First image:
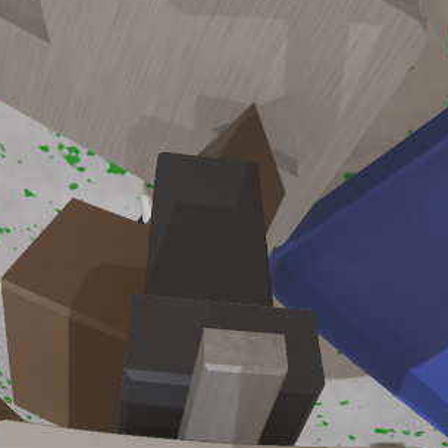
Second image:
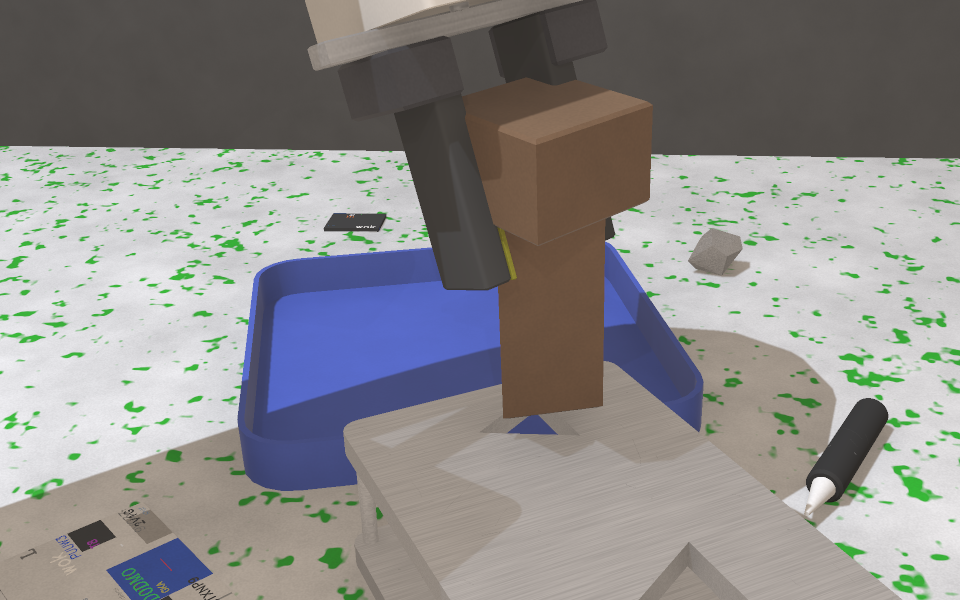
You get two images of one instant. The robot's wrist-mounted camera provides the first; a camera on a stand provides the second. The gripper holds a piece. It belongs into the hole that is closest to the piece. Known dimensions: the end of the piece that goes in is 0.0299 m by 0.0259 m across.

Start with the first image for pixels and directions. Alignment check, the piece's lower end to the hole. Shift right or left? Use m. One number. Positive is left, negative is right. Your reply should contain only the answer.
-0.0039
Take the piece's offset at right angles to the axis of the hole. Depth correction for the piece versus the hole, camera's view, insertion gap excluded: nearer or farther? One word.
nearer
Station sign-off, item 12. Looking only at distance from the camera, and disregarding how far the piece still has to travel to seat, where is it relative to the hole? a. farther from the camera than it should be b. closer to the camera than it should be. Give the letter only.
a
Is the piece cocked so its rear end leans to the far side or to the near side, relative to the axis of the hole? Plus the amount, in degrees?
near side, 2°
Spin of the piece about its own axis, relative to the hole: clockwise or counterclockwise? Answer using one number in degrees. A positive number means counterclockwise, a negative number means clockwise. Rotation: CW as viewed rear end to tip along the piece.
15
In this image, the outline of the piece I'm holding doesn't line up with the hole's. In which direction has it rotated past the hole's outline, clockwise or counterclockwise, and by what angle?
Counterclockwise, 15°.
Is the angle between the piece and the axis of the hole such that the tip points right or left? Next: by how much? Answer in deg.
right, 3°
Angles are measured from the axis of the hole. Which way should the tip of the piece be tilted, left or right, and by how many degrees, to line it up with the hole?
Left, 3 degrees
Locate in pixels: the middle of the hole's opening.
[266, 133]
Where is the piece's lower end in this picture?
[243, 151]
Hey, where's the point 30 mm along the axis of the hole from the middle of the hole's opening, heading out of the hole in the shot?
[239, 194]
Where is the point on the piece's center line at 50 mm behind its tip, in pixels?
[179, 257]
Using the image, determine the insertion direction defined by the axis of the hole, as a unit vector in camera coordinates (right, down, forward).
[0.32, -0.56, 0.77]
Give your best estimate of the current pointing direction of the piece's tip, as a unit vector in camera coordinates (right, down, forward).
[0.36, -0.50, 0.79]
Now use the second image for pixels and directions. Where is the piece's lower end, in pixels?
[547, 398]
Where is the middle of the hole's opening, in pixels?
[531, 418]
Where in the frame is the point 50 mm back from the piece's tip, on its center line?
[544, 249]
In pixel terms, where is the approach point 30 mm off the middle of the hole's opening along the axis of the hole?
[529, 331]
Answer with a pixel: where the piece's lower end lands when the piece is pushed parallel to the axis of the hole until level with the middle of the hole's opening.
[547, 421]
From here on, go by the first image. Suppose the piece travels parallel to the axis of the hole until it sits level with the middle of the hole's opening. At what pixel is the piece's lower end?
[251, 136]
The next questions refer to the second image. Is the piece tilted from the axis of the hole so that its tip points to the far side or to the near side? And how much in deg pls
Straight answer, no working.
far side, 4°
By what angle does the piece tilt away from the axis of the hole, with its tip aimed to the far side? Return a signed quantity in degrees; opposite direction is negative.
4
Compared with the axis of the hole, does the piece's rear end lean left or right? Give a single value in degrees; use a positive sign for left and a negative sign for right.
0
